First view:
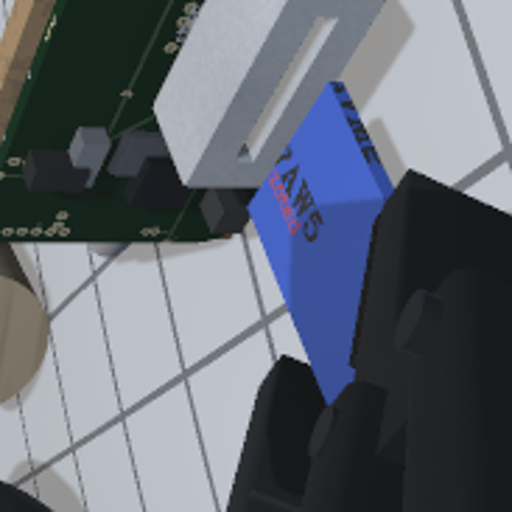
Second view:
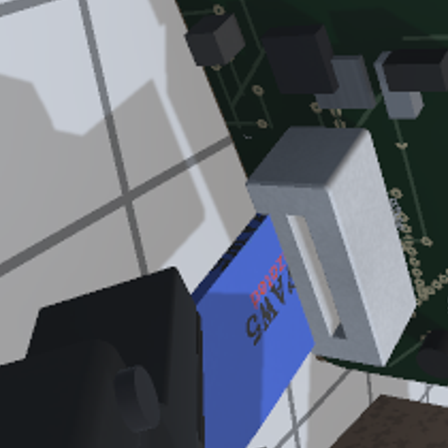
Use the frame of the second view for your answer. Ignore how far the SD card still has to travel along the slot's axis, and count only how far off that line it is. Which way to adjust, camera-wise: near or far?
Far.
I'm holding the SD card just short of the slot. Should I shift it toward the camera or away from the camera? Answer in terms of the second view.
I should shift it away from the camera.
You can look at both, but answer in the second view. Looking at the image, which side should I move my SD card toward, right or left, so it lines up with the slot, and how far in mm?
Right, 3.7 mm
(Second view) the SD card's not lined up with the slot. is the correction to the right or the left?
to the right
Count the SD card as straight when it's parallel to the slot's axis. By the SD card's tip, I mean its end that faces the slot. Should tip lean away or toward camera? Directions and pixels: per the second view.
toward
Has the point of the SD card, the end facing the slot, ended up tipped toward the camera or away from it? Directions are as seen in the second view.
Away from it
